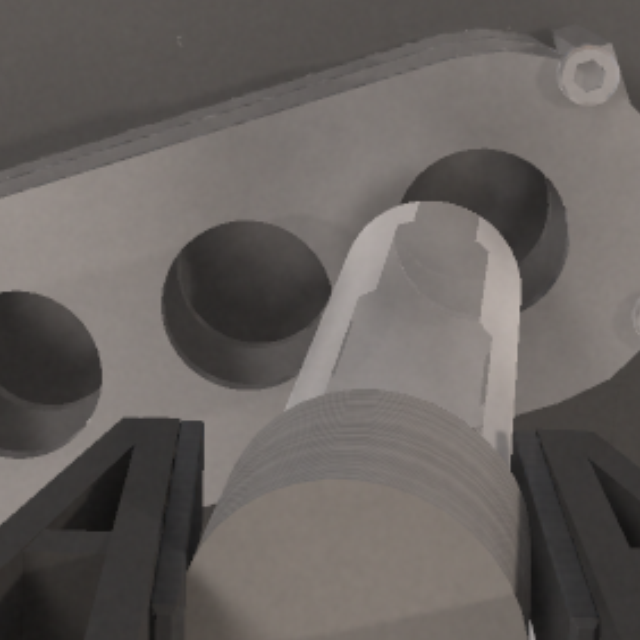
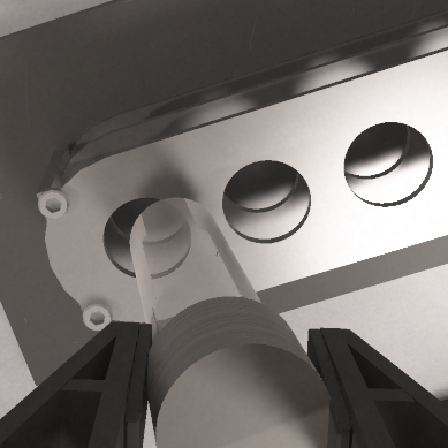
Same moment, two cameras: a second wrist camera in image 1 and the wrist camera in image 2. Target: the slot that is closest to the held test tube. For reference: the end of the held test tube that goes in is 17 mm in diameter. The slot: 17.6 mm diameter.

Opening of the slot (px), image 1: (481, 234)
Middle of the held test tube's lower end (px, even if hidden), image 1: (431, 283)
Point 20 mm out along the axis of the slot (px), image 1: (498, 278)
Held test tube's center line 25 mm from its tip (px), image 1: (410, 377)
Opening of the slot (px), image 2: (147, 239)
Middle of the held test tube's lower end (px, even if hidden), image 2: (174, 239)
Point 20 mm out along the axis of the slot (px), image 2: (144, 284)
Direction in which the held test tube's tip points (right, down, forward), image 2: [-0.13, -0.17, 0.98]
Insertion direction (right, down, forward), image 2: [-0.02, -0.27, 0.96]
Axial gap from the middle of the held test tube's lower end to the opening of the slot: 7.7 mm
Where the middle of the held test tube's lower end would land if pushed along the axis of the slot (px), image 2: (173, 223)
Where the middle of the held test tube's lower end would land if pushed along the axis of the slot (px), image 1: (428, 266)
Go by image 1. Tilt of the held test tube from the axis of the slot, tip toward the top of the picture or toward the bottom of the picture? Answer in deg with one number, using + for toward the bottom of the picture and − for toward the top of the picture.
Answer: -5.2
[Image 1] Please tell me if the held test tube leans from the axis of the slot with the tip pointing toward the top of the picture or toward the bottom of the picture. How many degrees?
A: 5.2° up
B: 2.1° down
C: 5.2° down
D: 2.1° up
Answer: A
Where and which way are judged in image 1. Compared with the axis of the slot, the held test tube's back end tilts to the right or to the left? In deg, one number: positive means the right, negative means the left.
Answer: -6.6
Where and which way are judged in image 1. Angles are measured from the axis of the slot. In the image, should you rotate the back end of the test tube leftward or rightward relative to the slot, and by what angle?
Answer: Rightward, 6.6°
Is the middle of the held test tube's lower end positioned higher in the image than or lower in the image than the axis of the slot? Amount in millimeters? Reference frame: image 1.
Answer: Lower, 3.3 mm
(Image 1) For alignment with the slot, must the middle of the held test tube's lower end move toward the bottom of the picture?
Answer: No
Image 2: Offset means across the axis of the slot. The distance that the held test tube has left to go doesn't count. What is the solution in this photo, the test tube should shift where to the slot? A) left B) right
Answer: A
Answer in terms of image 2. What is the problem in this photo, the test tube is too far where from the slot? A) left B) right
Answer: B
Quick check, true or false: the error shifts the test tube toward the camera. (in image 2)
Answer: True
